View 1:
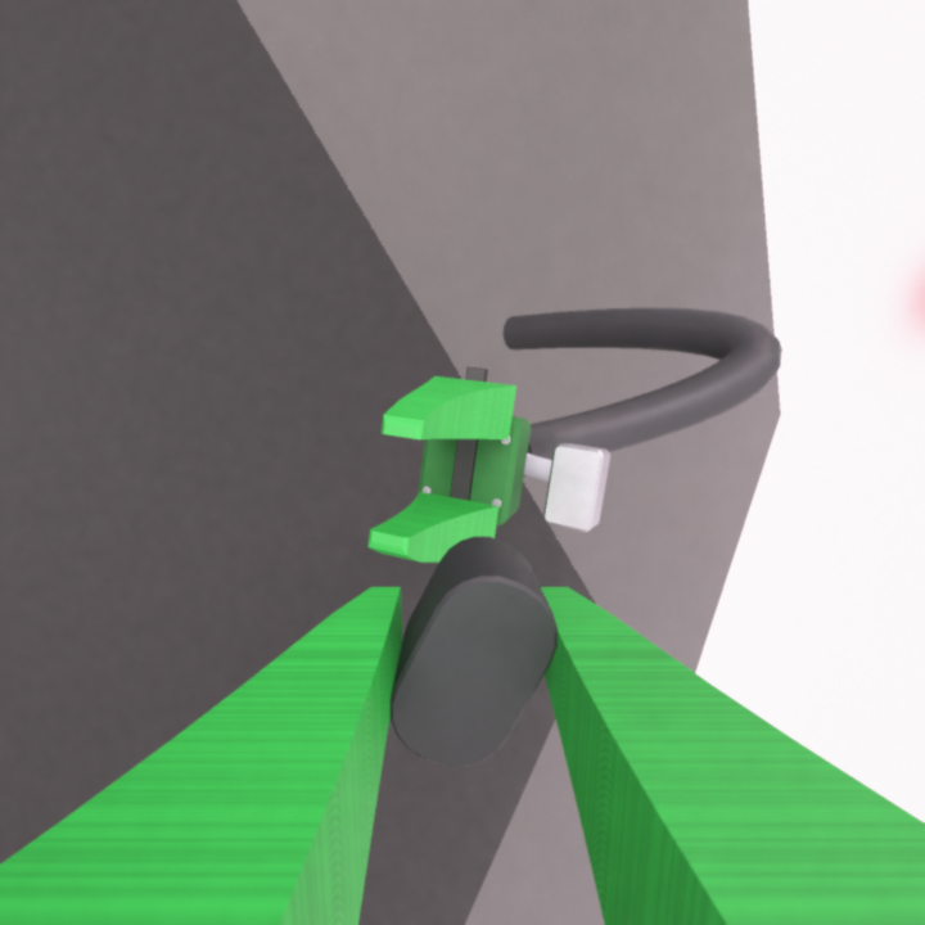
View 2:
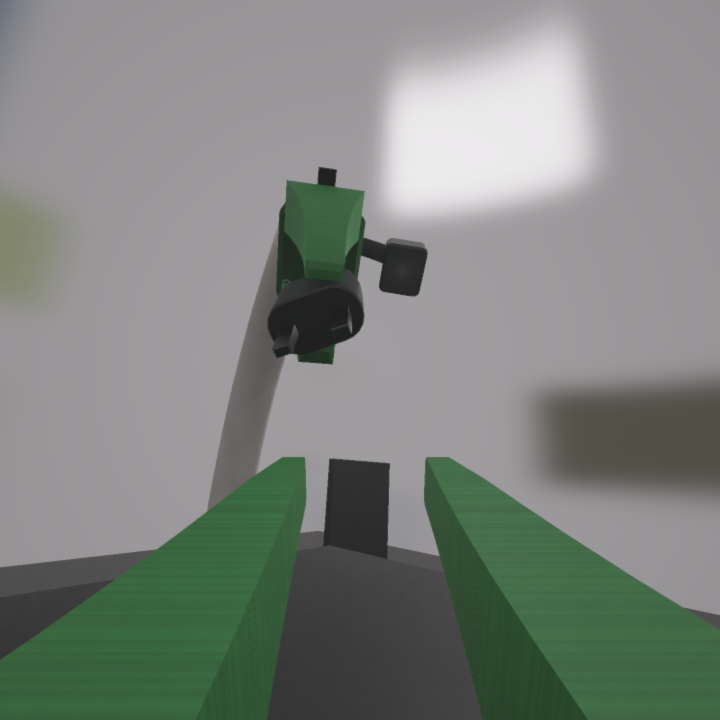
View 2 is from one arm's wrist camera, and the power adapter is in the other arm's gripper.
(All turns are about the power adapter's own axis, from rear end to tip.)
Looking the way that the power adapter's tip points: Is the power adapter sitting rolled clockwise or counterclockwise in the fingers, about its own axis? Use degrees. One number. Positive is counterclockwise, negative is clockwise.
-27.3
